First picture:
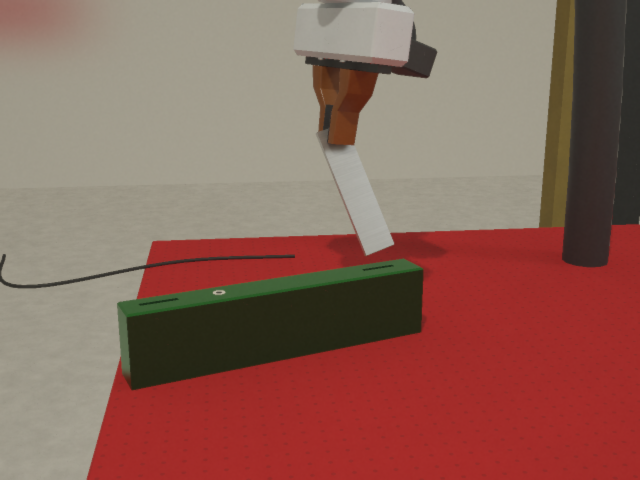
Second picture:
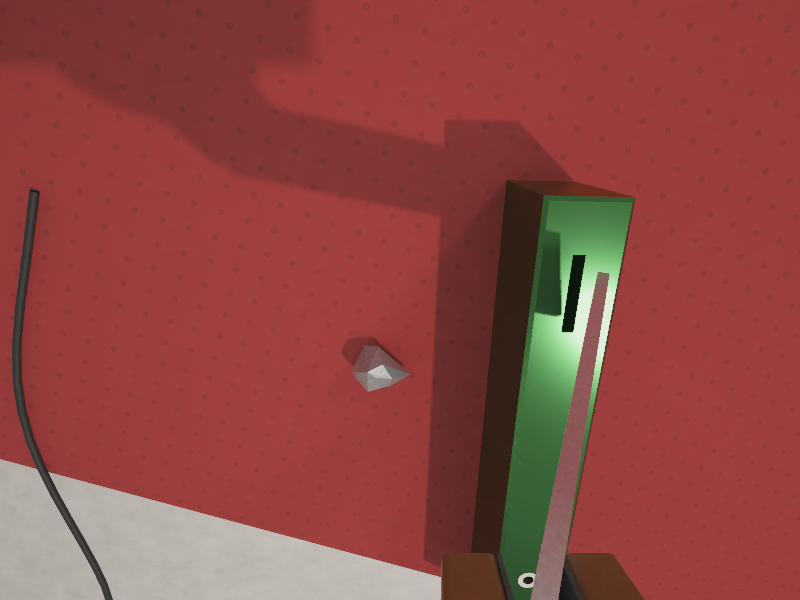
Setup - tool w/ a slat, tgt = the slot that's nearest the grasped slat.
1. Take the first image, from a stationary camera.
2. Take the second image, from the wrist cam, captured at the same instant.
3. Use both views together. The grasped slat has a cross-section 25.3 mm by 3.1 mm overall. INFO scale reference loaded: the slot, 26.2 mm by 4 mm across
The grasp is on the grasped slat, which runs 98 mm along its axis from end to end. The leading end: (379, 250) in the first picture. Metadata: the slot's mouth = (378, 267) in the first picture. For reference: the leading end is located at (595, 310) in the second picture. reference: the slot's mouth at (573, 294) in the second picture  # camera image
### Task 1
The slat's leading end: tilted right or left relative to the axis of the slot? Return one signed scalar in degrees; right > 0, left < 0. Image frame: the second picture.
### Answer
24.9
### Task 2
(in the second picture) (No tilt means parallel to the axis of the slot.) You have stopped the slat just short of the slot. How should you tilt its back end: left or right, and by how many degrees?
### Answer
Right, 24.9°
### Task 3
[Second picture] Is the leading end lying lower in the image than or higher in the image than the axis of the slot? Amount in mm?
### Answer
Higher, 0.1 mm
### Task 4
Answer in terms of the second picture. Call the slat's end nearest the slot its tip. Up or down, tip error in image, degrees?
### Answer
Up 11.7°
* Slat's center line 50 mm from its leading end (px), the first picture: (354, 188)
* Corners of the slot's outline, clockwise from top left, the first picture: (361, 269), (391, 264), (394, 266), (364, 270)
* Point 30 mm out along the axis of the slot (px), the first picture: (379, 229)
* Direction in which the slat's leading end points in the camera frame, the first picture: [0.37, 0.93, -0.03]
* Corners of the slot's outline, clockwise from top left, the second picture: (573, 254), (585, 255), (573, 332), (561, 332)
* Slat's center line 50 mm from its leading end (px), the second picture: (572, 433)
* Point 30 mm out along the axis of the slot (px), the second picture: (614, 333)
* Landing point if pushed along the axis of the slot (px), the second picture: (577, 294)
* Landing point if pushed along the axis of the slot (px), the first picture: (379, 268)
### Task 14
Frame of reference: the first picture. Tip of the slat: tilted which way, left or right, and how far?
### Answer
23.2° to the right
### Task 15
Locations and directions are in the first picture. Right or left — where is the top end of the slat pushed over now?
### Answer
It is pushed over to the left.
